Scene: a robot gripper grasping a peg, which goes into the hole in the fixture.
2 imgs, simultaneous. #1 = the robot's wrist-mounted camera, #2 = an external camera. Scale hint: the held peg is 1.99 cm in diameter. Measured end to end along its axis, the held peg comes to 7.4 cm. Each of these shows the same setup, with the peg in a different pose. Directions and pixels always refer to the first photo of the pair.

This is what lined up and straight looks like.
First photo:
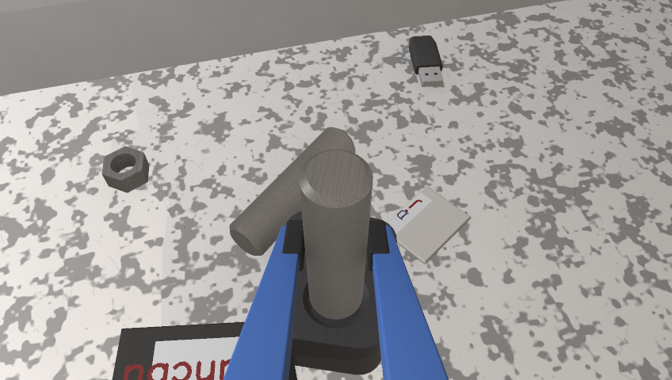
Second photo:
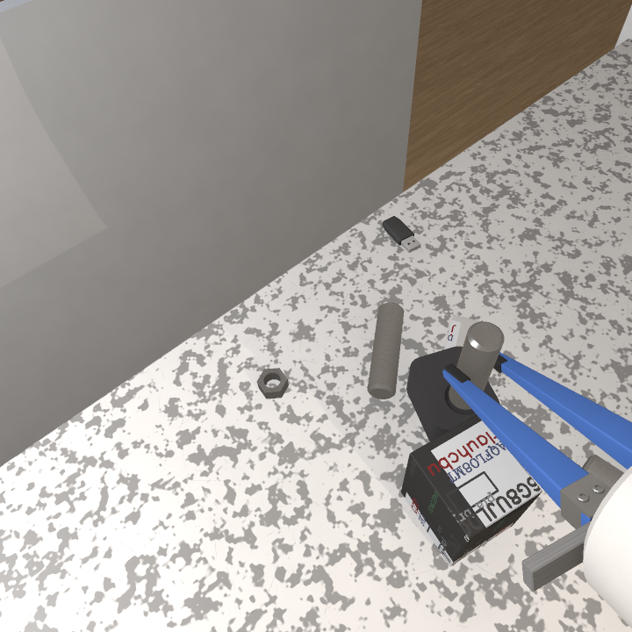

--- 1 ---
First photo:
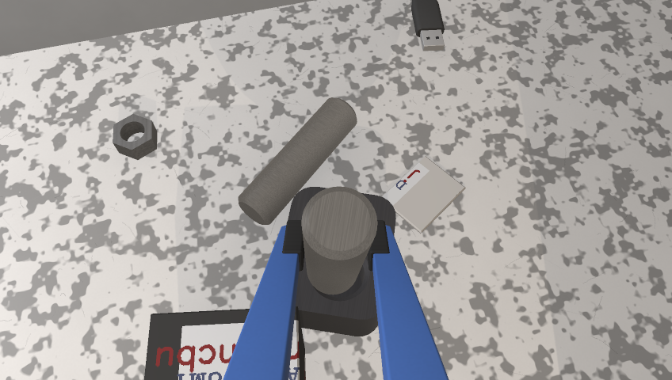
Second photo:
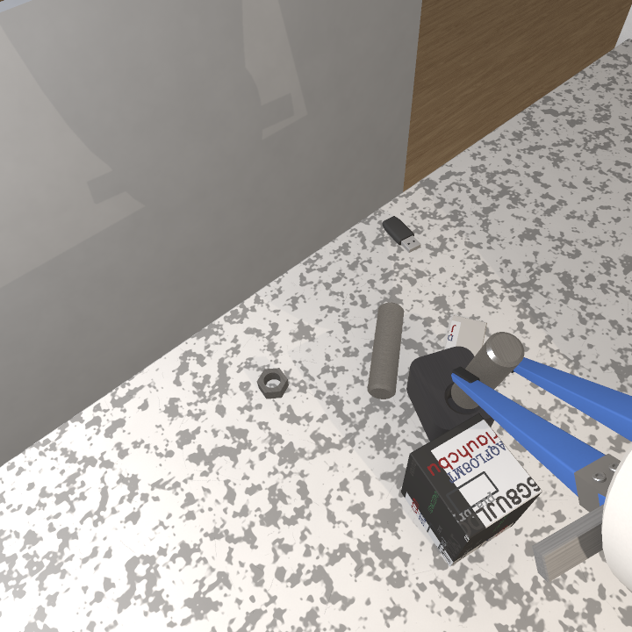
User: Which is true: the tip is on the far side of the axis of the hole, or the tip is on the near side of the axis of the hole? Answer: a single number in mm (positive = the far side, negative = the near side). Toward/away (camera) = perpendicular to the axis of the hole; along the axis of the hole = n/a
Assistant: -3.4
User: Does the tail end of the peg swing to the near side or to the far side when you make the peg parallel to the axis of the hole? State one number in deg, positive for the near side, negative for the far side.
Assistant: -10
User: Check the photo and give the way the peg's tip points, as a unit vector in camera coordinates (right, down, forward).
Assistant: [-0.03, 0.31, 0.95]

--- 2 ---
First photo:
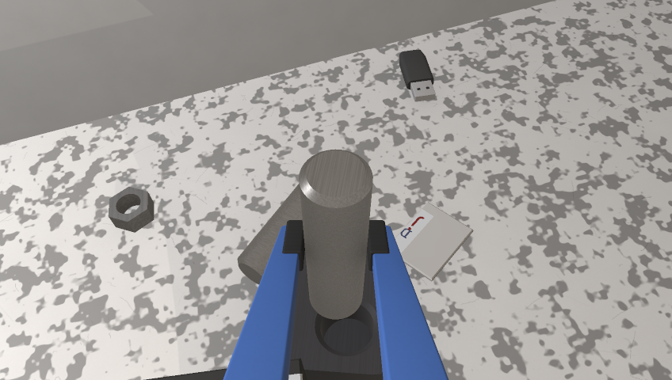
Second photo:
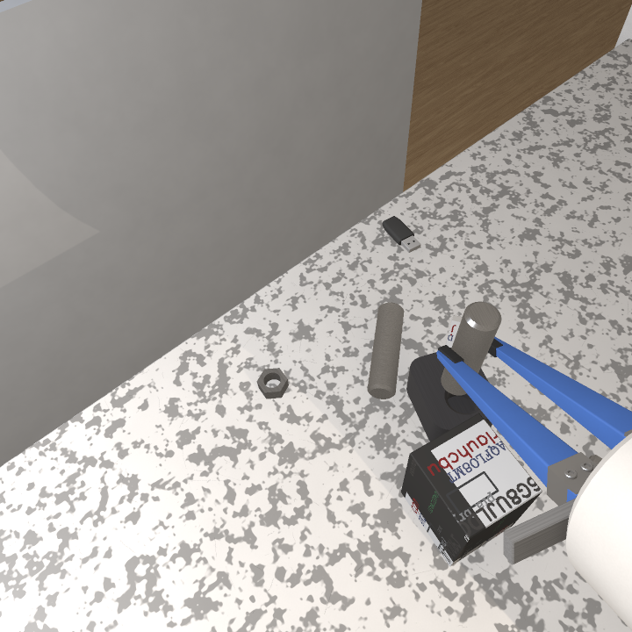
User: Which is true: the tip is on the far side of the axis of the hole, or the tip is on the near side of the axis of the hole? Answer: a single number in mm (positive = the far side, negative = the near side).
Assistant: +6.9
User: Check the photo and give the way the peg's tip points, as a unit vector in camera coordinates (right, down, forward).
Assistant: [0.00, 0.60, 0.80]
